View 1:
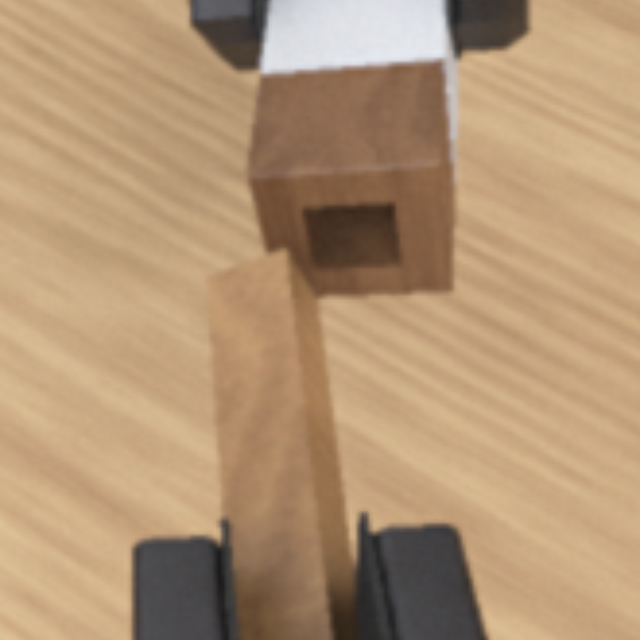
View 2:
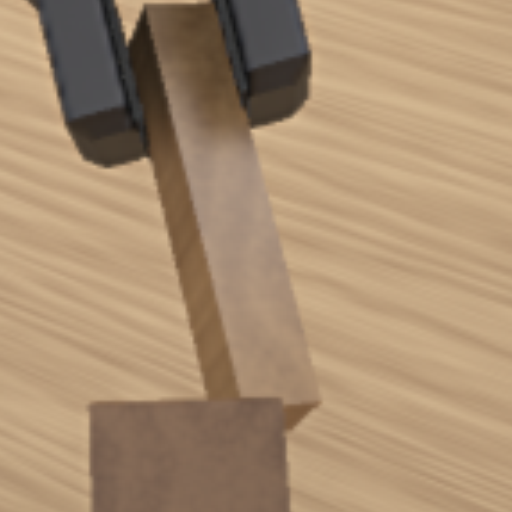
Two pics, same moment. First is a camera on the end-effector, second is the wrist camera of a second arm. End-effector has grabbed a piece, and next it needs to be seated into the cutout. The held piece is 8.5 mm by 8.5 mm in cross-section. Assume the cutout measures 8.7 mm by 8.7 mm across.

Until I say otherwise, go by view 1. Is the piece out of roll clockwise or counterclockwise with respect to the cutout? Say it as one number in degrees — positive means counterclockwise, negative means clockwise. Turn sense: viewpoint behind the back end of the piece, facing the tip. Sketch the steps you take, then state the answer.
Across its tip, its midline runs from (224, 303) to (302, 275)
Matched to the cutout, that would run from (220, 296) to (305, 281)
So it's rolled about 14° counterclockwise
Answer: 14
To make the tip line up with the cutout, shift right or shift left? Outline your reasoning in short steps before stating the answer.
Tip at (262, 289), cutout at (353, 237)
Gap along the axis ≈ 2.1 mm
Pushed straight in, it lands at (264, 273)
Its miss has a component of 84.0 px left
Scale that way ≈ 10.25 px/mm
Offset = 84.0 / 10.25 = 8.2 mm
Answer: right
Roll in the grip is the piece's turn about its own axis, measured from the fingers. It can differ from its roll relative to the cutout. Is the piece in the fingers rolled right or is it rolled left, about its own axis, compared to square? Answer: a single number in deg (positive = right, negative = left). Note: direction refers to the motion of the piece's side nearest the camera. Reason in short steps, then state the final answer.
Across its tip, its midline runs from (224, 303) to (302, 275)
Square in the fingers, that would run from (220, 291) to (305, 287)
So it's rolled about 24° left
Answer: -24
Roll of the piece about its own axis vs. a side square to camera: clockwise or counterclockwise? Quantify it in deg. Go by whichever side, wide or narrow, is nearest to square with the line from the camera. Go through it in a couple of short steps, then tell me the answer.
Across its tip, its midline runs from (224, 303) to (302, 275)
Square to the camera, that would run from (220, 293) to (305, 284)
So it's rolled about 19° counterclockwise
Answer: 19° counterclockwise
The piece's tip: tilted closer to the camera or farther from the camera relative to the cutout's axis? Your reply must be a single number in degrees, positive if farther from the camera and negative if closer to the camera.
2
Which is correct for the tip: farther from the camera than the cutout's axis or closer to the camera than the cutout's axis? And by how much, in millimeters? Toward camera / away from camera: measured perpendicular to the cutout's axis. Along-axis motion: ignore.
6.3 mm farther
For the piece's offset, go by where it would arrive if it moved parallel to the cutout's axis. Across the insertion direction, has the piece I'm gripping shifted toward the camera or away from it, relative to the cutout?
It has shifted away from the camera.
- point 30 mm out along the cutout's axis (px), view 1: (332, 499)
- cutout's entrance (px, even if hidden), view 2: (180, 429)
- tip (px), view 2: (268, 421)
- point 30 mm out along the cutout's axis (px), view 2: (167, 157)
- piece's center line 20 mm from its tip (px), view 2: (224, 245)
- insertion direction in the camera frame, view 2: [0.03, 0.96, -0.28]
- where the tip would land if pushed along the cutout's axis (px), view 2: (269, 440)
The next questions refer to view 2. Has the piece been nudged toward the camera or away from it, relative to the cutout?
Away from it
